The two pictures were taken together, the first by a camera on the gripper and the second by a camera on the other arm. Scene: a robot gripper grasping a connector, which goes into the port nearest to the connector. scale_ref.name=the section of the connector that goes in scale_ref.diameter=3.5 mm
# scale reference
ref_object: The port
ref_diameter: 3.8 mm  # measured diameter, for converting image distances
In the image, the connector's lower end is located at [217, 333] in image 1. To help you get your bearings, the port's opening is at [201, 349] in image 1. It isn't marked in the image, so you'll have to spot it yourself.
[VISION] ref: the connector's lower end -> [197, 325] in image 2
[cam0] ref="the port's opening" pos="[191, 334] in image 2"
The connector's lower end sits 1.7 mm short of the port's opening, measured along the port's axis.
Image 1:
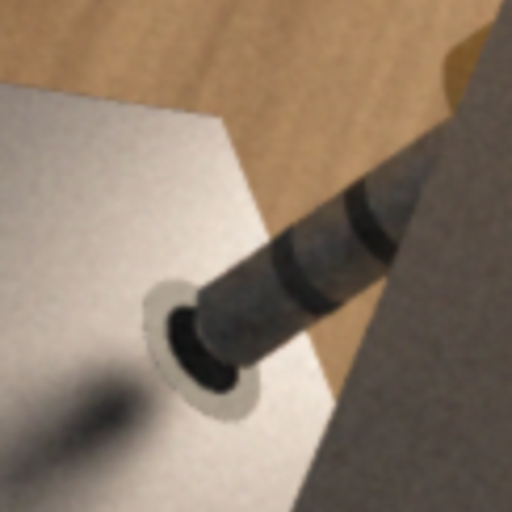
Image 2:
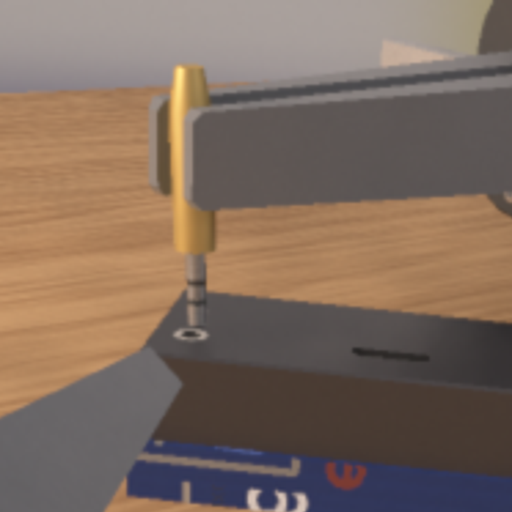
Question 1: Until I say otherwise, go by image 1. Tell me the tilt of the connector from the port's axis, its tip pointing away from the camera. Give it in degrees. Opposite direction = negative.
-1.9

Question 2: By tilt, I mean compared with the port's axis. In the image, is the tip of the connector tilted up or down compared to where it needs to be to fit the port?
up

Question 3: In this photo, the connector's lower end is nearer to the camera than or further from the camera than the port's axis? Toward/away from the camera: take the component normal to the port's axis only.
nearer
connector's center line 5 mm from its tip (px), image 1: [320, 263]
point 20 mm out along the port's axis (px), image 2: [191, 224]
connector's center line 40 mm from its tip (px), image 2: [190, 93]
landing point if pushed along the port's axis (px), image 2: [197, 334]
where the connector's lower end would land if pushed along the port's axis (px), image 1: [185, 357]
